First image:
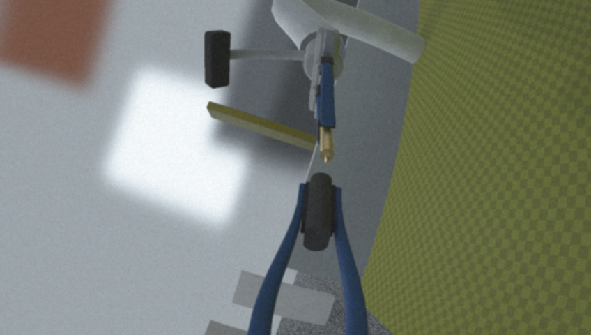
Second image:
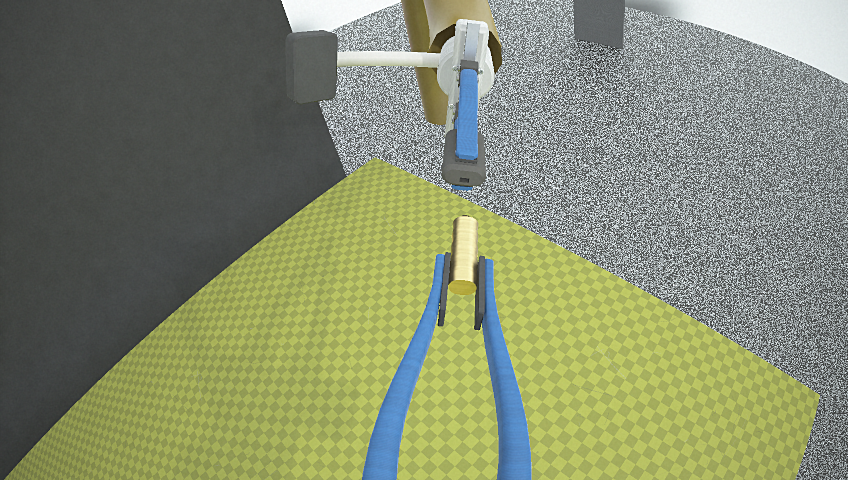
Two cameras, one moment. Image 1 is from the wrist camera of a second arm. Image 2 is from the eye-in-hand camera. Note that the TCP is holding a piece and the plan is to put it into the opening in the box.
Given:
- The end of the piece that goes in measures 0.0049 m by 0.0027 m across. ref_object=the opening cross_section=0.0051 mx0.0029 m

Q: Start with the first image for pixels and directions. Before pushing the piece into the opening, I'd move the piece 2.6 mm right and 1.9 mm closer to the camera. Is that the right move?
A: No. That move goes the wrong way. Move the piece 2.6 mm left and 1.9 mm closer to the camera. Then slide it straight in.
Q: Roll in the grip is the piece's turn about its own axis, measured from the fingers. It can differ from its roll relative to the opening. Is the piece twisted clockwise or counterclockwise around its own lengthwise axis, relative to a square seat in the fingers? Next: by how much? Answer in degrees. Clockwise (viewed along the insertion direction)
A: Hard to tell from this view: somewhere between 22° clockwise and 8° counterclockwise. I'd look again from closer, or from another side.
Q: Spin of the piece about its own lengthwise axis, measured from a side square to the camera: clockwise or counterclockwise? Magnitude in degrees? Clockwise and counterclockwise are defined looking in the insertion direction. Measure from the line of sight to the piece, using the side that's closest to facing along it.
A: Hard to tell from this view: somewhere between 23° clockwise and 20° counterclockwise. I'd look again from closer, or from another side.
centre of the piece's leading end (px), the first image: (327, 160)
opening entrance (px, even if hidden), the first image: (322, 185)
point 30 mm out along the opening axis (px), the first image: (323, 155)
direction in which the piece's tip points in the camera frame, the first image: [-0.08, 0.68, -0.73]
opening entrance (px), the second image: (464, 180)
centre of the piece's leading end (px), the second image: (465, 216)
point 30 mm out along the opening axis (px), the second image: (463, 216)
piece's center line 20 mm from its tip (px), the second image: (464, 244)
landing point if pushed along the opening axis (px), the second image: (466, 184)
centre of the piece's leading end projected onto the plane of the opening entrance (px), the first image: (326, 187)
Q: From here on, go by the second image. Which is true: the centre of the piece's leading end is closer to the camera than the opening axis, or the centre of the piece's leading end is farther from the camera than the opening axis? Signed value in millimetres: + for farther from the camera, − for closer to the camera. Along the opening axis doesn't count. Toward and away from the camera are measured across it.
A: +2.9
